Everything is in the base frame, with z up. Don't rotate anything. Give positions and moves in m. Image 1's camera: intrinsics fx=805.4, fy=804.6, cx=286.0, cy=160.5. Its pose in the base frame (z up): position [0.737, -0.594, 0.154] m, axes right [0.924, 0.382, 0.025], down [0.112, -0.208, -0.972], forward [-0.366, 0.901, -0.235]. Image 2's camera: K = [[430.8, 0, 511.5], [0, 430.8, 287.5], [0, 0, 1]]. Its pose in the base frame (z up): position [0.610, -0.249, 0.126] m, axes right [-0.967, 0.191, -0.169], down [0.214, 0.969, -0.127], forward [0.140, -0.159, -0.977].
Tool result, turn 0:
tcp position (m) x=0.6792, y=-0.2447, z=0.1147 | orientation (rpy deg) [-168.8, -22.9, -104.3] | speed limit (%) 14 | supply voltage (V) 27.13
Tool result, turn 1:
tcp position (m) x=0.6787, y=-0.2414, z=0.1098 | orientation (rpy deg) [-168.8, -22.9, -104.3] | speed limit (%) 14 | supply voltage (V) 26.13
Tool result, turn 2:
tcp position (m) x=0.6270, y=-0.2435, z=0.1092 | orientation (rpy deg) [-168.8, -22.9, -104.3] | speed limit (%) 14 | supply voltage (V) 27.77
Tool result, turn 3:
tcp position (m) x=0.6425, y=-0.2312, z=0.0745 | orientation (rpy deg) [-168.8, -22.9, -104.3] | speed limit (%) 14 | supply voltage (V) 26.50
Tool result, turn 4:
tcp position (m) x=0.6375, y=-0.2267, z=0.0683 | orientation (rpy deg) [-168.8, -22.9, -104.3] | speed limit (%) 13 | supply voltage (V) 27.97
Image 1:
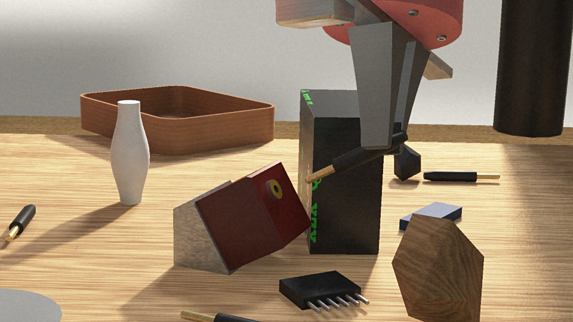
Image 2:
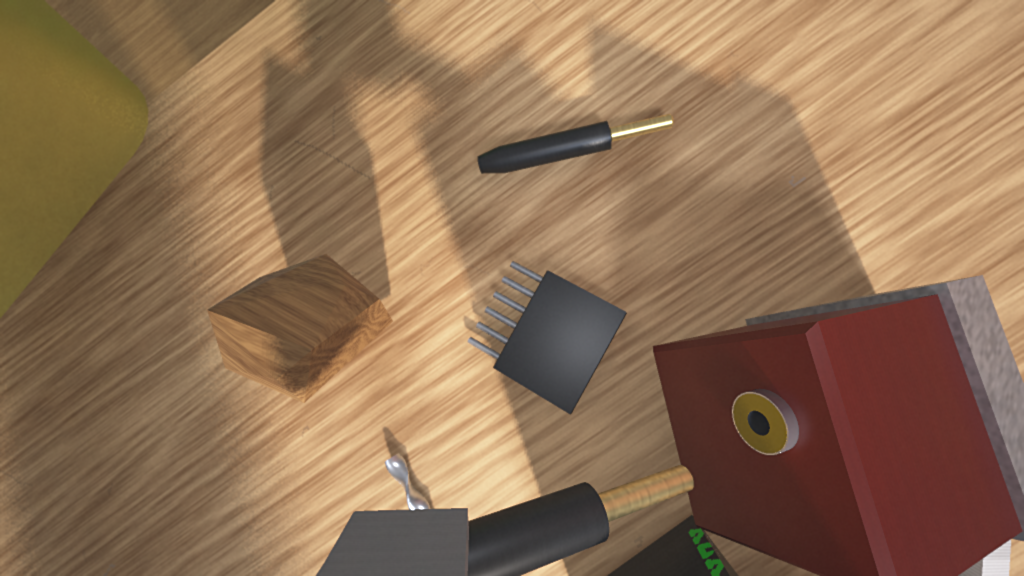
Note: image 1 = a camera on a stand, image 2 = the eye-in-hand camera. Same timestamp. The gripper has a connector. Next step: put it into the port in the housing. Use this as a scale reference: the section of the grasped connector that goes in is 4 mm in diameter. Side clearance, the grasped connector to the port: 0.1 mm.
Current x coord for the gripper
0.6375

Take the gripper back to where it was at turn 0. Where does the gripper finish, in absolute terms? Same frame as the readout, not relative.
x=0.6792, y=-0.2447, z=0.1147

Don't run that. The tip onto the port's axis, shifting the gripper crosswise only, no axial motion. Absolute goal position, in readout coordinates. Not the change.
x=0.6360, y=-0.2320, z=0.0709
